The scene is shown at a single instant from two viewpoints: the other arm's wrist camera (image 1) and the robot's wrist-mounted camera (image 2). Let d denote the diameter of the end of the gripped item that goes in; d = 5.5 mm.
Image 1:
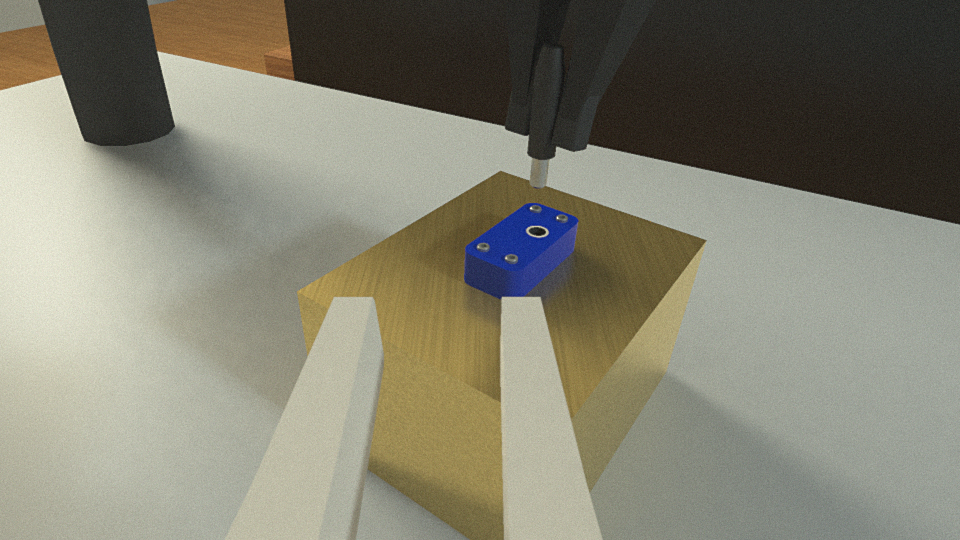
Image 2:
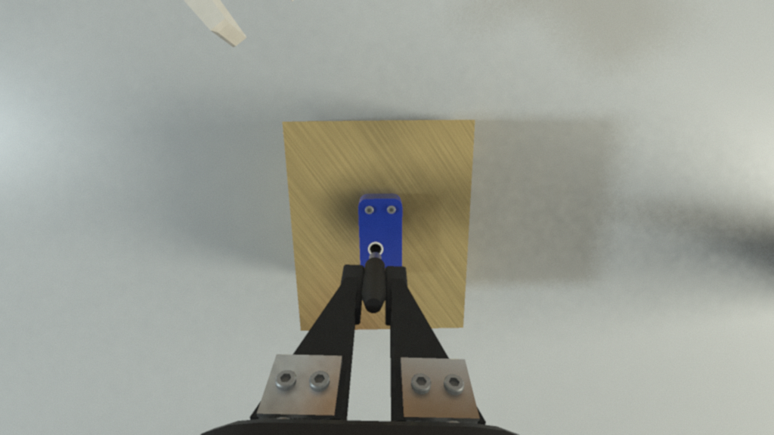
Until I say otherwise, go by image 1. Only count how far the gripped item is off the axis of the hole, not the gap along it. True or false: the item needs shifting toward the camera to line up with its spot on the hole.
False
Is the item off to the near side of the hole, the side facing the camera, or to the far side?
near
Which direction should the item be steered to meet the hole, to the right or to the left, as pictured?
It should be steered to the right.
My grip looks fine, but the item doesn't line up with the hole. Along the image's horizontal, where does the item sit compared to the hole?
To the left of it.
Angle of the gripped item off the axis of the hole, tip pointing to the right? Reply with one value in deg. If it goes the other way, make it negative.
0
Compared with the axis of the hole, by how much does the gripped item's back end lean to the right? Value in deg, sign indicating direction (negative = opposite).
0
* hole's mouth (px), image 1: [537, 231]
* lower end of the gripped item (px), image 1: [537, 185]
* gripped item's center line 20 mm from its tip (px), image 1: [544, 126]
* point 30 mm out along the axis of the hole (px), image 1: [546, 149]
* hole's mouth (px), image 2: [375, 249]
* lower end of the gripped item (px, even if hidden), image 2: [375, 257]
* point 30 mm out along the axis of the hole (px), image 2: [374, 274]
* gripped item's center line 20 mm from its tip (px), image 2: [374, 275]
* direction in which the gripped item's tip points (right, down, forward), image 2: [-0.02, -0.27, 0.96]
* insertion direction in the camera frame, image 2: [-0.02, -0.27, 0.96]
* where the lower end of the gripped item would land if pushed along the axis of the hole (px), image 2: [375, 243]
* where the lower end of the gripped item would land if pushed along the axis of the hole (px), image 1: [532, 235]
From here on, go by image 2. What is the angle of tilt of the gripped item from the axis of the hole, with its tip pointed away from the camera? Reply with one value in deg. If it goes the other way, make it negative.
0
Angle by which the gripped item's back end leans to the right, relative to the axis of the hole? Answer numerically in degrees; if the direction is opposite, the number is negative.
0
